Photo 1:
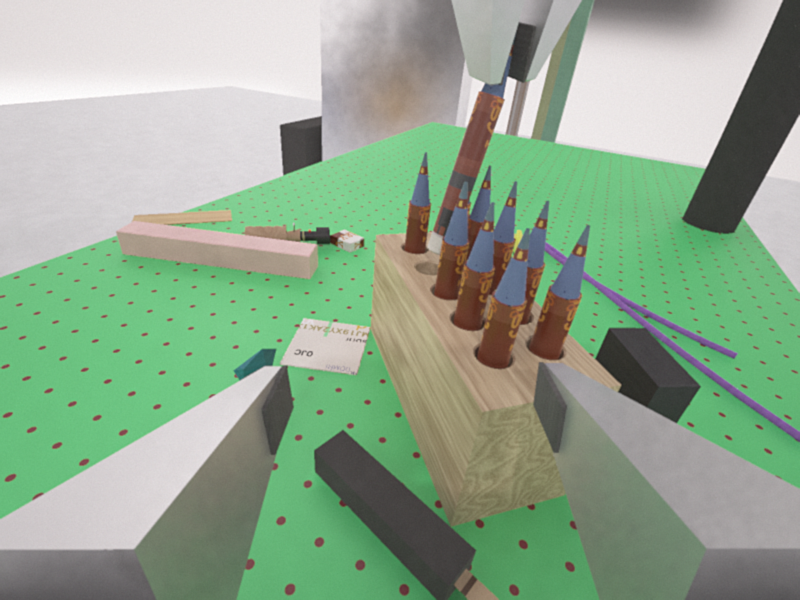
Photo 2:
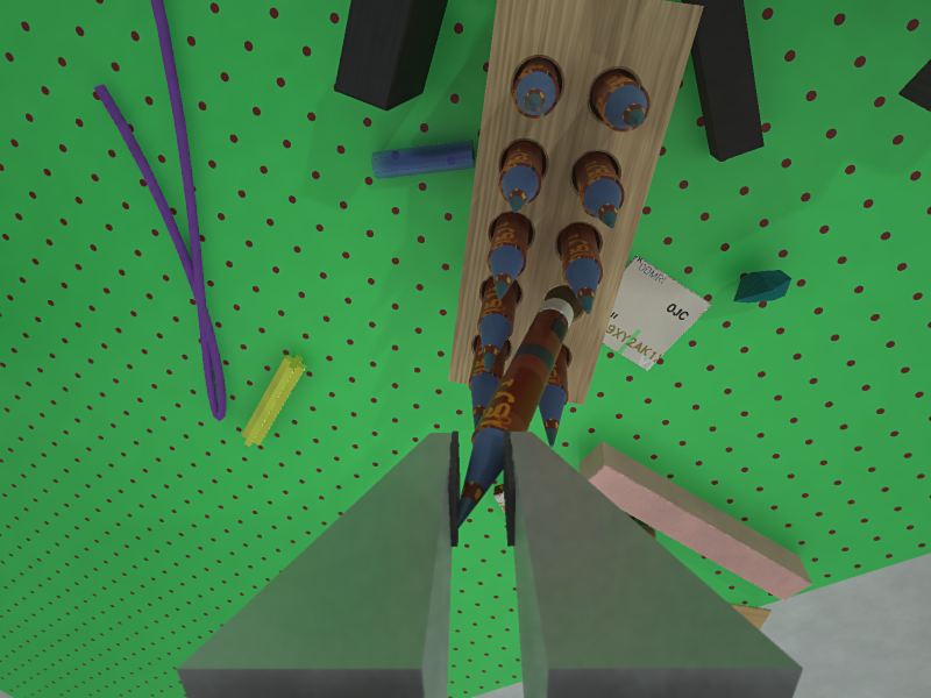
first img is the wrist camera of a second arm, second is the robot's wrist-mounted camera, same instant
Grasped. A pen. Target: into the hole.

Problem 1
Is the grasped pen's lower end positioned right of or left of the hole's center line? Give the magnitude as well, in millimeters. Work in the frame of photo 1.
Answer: 2.7 mm right
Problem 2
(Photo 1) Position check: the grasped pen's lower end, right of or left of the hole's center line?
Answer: right
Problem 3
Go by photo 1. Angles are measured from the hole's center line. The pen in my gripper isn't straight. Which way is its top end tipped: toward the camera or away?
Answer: Away from the camera.
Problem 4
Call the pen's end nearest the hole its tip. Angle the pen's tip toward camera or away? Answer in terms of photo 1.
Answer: away
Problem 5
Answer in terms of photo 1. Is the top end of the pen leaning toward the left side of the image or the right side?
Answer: Right side
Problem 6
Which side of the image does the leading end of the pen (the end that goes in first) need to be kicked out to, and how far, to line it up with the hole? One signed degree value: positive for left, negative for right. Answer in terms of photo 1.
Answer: -10°
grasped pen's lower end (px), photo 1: (438, 251)
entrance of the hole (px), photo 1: (429, 267)
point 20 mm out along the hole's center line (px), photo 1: (435, 226)
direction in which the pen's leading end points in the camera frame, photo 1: [-0.27, 0.86, 0.44]
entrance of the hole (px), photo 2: (563, 304)
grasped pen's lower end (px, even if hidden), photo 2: (557, 312)
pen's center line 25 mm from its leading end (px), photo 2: (538, 351)
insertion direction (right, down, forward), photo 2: [0.13, -0.51, 0.85]
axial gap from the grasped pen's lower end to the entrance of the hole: 8.4 mm
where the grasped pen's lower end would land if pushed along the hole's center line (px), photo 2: (556, 300)
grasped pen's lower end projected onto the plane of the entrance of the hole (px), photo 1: (435, 268)
